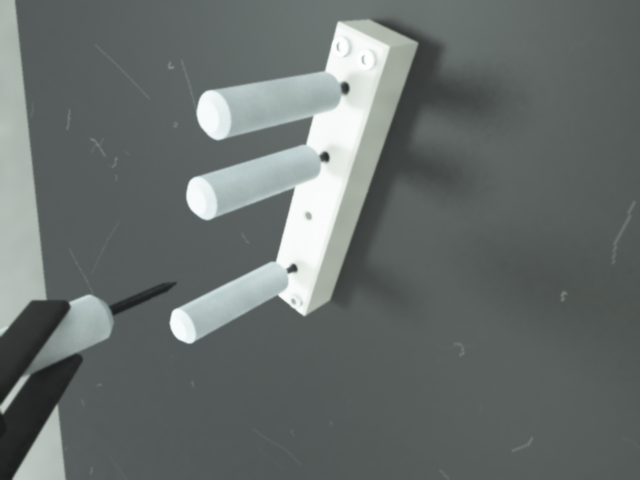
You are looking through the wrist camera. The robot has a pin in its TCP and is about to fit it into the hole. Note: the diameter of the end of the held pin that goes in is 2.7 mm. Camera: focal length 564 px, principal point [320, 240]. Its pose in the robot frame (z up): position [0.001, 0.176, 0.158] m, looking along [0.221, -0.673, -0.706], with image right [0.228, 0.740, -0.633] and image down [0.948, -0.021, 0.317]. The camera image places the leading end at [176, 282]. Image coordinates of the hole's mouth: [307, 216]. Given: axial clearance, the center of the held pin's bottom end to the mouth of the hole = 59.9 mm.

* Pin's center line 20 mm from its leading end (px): [111, 310]
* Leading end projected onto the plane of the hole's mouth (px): [315, 219]
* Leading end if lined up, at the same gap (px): [168, 278]
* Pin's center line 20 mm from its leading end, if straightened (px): [112, 312]
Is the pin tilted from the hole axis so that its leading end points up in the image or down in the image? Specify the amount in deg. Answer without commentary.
1° down
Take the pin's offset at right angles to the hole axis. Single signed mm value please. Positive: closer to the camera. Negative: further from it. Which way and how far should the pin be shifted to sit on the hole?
-3.0
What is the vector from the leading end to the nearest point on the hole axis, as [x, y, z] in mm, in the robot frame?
[-1.2, -3.4, 0.0]
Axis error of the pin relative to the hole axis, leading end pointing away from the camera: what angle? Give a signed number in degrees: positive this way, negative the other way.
1
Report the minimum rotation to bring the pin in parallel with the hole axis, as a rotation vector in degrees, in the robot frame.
[0, 1, 0]
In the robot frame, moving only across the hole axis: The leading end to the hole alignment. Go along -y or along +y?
-y
